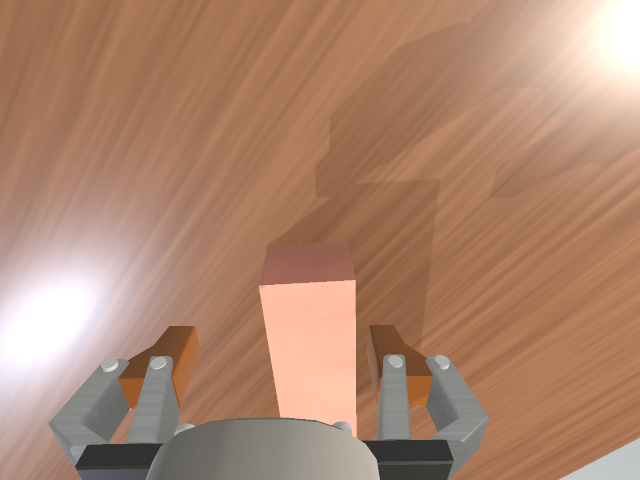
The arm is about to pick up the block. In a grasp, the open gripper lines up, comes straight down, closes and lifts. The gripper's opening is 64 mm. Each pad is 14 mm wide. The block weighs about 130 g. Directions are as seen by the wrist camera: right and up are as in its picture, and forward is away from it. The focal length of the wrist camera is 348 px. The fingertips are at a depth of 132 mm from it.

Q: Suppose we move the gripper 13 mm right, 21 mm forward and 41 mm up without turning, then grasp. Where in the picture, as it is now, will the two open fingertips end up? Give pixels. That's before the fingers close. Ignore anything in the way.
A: (246, 231) and (391, 232)

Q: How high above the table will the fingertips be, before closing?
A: 10 mm

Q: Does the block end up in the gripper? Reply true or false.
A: false
